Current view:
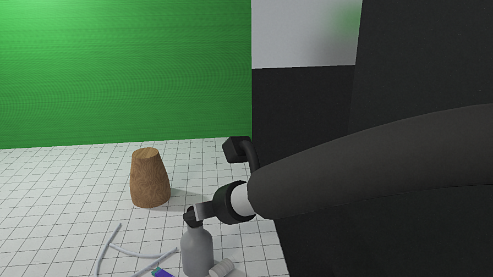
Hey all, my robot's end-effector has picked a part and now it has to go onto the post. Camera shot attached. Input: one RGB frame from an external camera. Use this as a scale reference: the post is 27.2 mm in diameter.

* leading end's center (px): (193, 220)
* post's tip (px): (194, 223)
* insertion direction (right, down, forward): [0.01, 0.92, 0.40]
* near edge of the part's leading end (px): (194, 227)
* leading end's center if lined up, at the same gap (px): (194, 221)
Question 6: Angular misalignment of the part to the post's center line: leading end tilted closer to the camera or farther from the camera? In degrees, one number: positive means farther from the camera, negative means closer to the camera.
9
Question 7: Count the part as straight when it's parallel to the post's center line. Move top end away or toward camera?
away
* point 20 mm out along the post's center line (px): (194, 213)
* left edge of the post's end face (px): (187, 224)
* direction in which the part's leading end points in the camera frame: [-0.27, 0.84, 0.47]
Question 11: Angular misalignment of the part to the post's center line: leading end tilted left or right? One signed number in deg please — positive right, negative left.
-15
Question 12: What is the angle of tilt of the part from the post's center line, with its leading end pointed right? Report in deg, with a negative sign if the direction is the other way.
-15
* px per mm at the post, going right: 0.6
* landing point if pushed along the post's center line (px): (194, 222)
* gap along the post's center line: 5.3 mm
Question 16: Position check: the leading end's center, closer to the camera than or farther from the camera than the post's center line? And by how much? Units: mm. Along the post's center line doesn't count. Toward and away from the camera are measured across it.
Unclear from this view: probably between 3.0 mm closer and 9.0 mm farther. A closer look or another angle would help.
